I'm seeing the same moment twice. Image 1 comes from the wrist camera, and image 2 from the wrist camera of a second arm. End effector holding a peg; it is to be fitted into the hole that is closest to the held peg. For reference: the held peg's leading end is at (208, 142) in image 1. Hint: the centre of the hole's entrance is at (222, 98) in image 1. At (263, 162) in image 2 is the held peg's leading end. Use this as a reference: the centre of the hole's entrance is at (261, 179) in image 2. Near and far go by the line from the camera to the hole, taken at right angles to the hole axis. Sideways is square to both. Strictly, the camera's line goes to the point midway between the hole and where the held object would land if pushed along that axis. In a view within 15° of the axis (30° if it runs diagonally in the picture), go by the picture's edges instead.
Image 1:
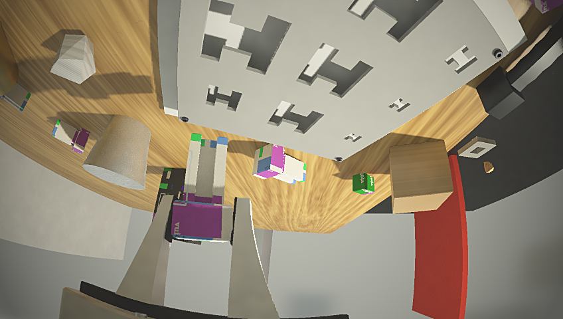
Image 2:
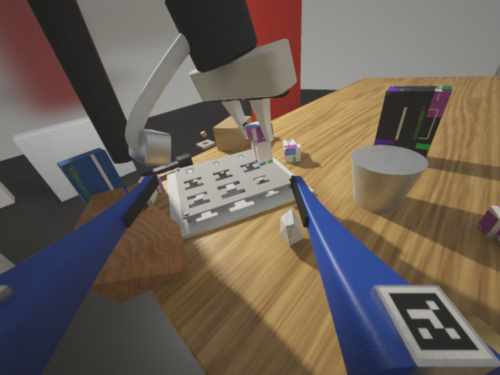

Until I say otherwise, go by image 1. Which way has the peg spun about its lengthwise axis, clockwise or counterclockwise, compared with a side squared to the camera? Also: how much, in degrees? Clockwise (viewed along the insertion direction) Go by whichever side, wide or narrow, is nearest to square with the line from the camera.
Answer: Clockwise, 1°

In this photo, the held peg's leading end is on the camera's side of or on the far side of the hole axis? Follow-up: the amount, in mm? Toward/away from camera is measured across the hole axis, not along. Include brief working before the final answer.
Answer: Image 1: leading end at (208, 142), hole at (222, 98)
Image 2: leading end at (263, 162), hole at (261, 179)
Let g be the gap along the axis, d the offset away from image 1's camera, and s the offset to the right in image 1
s ≈ -1.3 mm
In image 1 it looks 24.4 mm out along the axis: 0.81 g + 0.58 d = 24.4
In image 2 it looks 5.7 mm across the axis (right is positive): 0.94 d - 0.34 s = 5.7
Solving: g = 26.1 mm, d = 5.6 mm
So: Far side, 5.6 mm

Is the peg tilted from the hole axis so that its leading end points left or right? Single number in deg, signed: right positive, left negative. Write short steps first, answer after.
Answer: Leading end at (208, 142)
50 mm back along its center line: (201, 238)
If it were straight, that would be at (189, 236)
The difference has a component of 11.5 px right
At about 2.08 px/mm, that's 11.5 / 2.08 = 5.5 mm
Its tail end leans asin(5.5 / 50) = 6° that way, so its leading end points left
So: -6

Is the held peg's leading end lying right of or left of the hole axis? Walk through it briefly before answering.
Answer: Leading end at (208, 142), hole at (222, 98)
Gap along the axis ≈ 26.0 mm
Pushed straight in, it lands at (219, 103)
Its miss has a component of 2.2 px left
Scale that way ≈ 1.7 px/mm
Offset = 2.2 / 1.7 = 1.3 mm
So: Left

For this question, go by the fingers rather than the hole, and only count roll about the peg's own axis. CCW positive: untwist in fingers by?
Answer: +20°

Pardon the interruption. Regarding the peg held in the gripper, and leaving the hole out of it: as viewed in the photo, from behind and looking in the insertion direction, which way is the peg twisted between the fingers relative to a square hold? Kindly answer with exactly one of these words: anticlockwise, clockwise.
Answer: clockwise
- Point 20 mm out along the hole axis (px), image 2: (260, 167)
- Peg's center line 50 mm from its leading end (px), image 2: (257, 124)
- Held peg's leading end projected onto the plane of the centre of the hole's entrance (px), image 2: (265, 179)

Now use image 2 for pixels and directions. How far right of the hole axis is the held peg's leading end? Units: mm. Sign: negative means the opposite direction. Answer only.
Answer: 5.7
